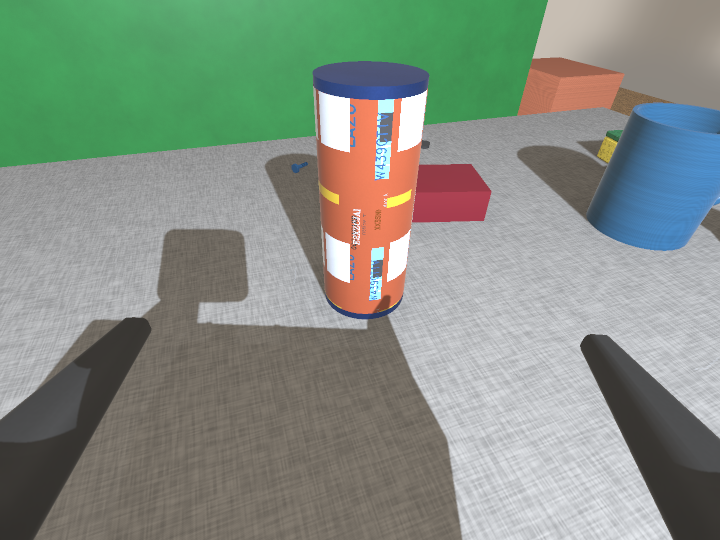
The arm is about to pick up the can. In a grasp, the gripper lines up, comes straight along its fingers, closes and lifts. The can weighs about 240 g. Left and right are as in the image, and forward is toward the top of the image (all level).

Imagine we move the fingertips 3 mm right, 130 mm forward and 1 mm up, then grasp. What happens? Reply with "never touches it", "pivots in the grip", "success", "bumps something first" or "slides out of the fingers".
success

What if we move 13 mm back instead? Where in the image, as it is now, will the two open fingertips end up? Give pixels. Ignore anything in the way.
[124, 368] and [609, 387]

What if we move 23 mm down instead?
[176, 380] and [550, 394]

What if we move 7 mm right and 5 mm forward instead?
[184, 310] and [599, 325]
